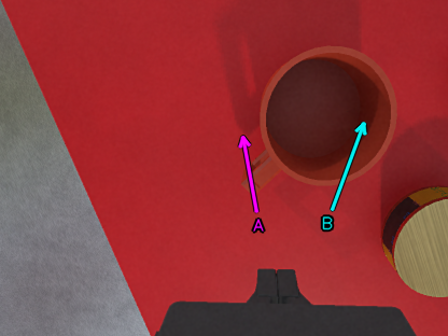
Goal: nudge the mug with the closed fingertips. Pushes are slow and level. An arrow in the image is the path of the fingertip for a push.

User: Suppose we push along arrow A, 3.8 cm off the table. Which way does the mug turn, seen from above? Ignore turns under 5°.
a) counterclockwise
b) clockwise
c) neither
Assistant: b
